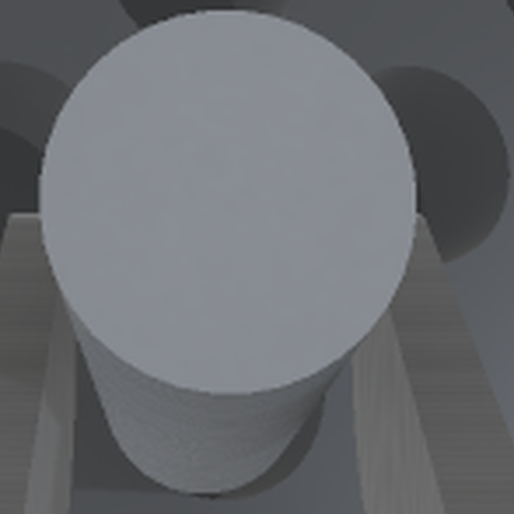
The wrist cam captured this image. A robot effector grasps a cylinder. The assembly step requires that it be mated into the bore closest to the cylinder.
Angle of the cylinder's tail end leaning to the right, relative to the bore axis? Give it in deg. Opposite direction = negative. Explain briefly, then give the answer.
Tip at (203, 385)
50 mm back along its center line: (218, 271)
If it were straight, that would be at (426, 274)
The difference has a component of 204.1 px to the left
At about 22.49 px/mm, that's 204.1 / 22.49 = 9.1 mm
Its tail end leans asin(9.1 / 50) = 10° that way, so its tip points to the right
Final answer: -10
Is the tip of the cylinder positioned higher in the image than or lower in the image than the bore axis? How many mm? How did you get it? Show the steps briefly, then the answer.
Tip at (203, 385), bore at (222, 386)
Gap along the axis ≈ 1.3 mm
Pushed straight in, it lands at (199, 387)
Its miss has a component of 2.3 px toward the bottom of the picture
Scale that way ≈ 15.91 px/mm
Offset = 2.3 / 15.91 = 0.1 mm
Final answer: 0.1 mm lower
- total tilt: 10°
